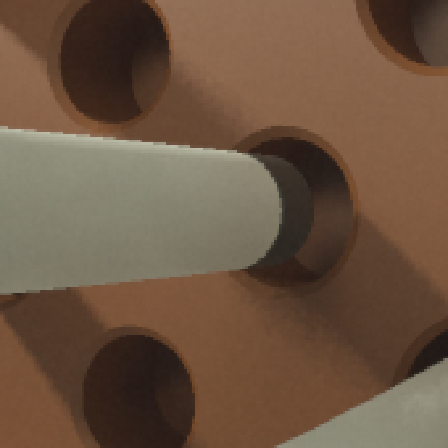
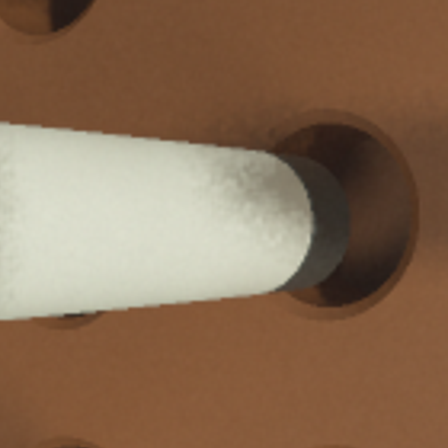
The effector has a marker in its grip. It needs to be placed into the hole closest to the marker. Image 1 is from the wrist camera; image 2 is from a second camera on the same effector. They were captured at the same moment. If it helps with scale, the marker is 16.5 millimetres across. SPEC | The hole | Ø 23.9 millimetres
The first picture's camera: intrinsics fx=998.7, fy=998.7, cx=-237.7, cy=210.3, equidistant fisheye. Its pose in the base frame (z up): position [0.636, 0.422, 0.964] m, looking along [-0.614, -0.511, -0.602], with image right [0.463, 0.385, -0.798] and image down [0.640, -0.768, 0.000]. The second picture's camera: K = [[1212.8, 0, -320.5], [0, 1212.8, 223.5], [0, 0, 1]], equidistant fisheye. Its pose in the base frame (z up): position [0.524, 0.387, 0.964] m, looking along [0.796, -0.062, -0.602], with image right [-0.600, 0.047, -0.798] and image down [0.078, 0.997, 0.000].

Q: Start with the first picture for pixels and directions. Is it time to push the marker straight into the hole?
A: Yes. It's lined up and straight, so push it straight in.
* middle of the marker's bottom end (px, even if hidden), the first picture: (266, 210)
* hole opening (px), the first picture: (281, 212)
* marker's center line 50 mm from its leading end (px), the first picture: (82, 211)
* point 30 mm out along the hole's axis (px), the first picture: (194, 213)
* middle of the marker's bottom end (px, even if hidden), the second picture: (293, 223)
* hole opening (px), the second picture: (323, 215)
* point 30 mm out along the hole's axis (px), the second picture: (219, 213)
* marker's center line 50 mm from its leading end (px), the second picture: (71, 222)
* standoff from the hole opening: 8.3 mm
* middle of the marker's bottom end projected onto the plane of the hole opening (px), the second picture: (318, 223)
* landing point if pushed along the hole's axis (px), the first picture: (287, 210)
